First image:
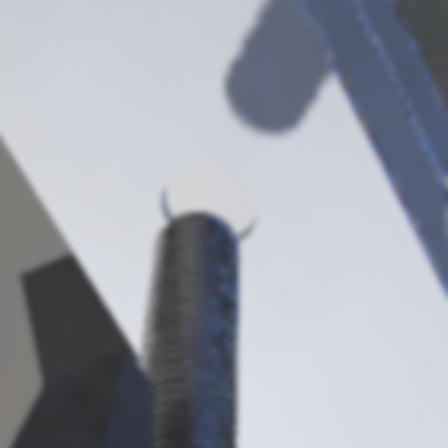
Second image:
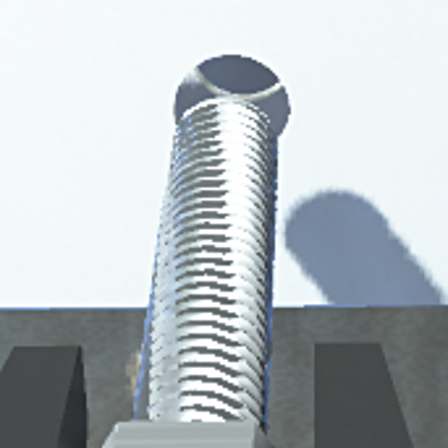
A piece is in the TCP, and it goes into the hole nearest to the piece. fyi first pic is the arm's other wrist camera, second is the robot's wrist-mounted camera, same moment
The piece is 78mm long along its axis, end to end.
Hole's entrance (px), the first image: (209, 206)
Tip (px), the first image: (197, 249)
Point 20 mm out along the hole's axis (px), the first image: (187, 278)
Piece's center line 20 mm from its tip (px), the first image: (192, 317)
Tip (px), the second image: (225, 143)
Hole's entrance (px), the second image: (231, 111)
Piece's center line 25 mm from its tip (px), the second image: (215, 252)
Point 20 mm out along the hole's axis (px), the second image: (222, 165)
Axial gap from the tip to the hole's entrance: 12 mm
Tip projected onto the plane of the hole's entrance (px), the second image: (231, 112)
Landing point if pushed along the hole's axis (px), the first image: (210, 207)
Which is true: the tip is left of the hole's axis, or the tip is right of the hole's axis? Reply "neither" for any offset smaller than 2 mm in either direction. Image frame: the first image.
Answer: neither
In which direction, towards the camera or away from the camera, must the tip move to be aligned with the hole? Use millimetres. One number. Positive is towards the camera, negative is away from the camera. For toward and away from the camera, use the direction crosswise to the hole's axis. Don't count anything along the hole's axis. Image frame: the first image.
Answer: 0
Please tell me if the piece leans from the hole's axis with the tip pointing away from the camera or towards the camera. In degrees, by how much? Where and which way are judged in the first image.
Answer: 6 deg away
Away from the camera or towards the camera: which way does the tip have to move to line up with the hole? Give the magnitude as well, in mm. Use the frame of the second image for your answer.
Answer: 0 mm
